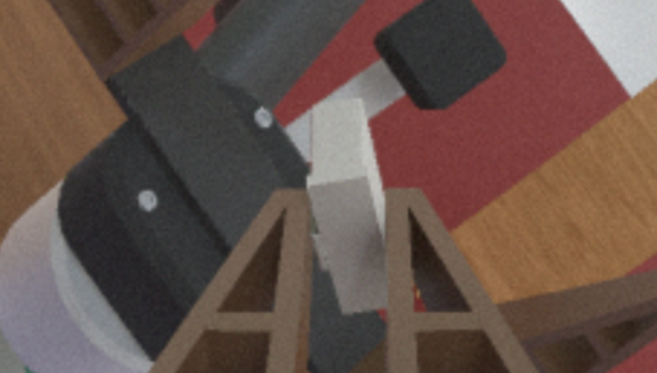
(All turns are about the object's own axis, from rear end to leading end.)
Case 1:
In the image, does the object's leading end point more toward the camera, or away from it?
away

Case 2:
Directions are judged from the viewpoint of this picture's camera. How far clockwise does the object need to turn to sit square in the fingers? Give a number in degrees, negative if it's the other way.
10

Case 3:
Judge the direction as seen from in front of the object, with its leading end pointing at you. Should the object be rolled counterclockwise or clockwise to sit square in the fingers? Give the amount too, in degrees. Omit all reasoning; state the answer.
counterclockwise, 10°

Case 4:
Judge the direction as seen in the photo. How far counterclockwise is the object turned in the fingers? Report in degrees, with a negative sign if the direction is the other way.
10
